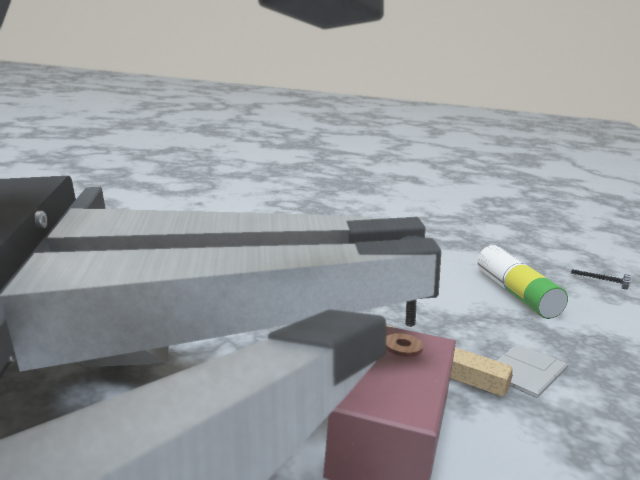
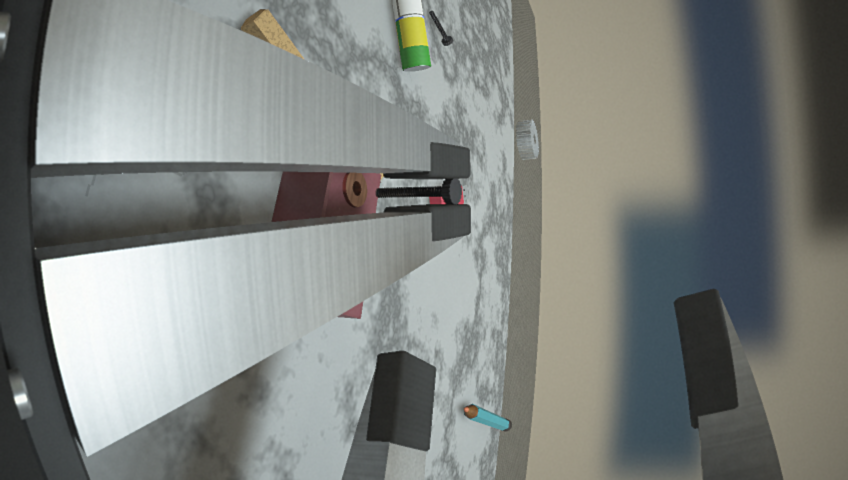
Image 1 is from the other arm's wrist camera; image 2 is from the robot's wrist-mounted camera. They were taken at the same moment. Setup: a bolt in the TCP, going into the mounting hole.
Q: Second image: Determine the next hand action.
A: Tilt the bolt's rear end 3° toward the top of the picture and 6° further from the camera, pivoting on its tip. Shift the bolt 0.002 m toward the top of the picture. Then push it straight in.
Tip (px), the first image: [410, 324]
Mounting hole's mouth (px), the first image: [403, 342]
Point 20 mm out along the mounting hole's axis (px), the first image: [412, 278]
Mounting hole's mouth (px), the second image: [357, 188]
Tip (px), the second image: [378, 192]
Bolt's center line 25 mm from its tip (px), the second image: [453, 191]
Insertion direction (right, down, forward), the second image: [-0.90, 0.03, 0.44]
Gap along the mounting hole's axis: 0.007 m
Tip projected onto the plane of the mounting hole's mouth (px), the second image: [358, 194]
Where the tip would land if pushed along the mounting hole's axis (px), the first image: [407, 346]
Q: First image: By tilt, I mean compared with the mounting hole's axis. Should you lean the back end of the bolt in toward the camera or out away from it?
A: away
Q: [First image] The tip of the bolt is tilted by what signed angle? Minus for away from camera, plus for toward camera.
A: -5°
